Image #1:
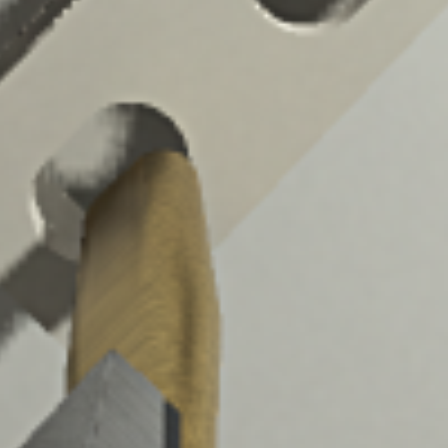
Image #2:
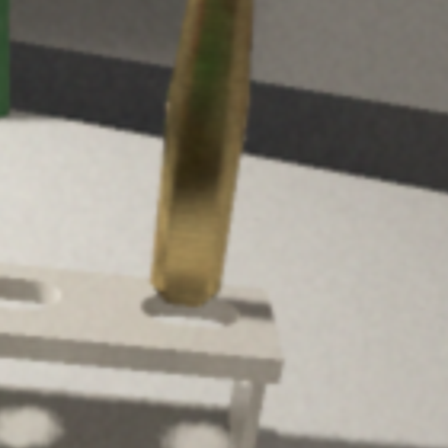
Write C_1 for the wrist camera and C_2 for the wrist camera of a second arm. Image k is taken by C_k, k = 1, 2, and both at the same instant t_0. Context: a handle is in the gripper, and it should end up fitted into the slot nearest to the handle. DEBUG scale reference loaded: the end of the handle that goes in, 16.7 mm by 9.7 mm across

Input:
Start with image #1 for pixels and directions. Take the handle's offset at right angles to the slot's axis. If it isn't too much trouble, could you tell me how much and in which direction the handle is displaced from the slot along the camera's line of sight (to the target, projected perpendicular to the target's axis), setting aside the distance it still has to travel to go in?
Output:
2 mm away from the camera
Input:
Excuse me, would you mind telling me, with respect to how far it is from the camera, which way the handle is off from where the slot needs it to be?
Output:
Too far from the camera
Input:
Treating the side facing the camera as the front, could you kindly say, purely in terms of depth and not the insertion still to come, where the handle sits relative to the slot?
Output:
Behind it
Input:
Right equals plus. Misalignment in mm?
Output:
4 mm
